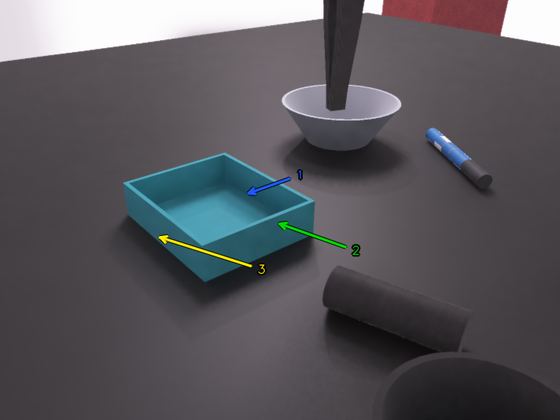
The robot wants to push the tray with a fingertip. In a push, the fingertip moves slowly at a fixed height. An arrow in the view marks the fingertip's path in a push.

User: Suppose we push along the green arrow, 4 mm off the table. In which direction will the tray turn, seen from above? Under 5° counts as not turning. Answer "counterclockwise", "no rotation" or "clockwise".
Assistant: counterclockwise
